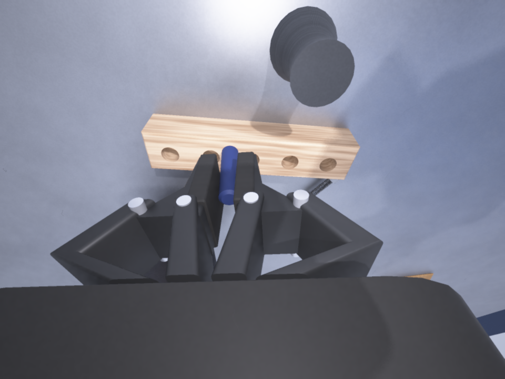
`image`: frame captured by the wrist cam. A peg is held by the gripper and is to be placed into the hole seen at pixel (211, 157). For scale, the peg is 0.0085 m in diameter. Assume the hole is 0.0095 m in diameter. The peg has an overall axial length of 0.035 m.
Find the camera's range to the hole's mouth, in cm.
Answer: 12.7 cm
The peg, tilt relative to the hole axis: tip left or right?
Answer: Left
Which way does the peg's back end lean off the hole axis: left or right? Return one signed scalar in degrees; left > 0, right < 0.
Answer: -2.5
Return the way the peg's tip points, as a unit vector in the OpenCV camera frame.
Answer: [-0.06, -0.66, 0.75]
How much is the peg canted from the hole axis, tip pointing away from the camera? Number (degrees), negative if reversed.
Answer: 3.2
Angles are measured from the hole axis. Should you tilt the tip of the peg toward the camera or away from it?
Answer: toward
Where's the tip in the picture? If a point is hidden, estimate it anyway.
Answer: (230, 151)
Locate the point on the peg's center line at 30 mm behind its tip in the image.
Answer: (229, 191)
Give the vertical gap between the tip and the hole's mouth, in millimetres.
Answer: 4.8 mm
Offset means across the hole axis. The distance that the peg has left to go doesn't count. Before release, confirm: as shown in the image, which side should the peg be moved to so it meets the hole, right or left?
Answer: Left
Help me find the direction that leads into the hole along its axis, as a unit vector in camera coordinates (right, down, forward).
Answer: [-0.01, -0.70, 0.72]
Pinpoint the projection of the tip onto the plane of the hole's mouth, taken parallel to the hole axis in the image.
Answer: (230, 146)
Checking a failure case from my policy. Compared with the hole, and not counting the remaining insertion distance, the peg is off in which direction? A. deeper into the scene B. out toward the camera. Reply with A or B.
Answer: B
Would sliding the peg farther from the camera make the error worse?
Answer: No
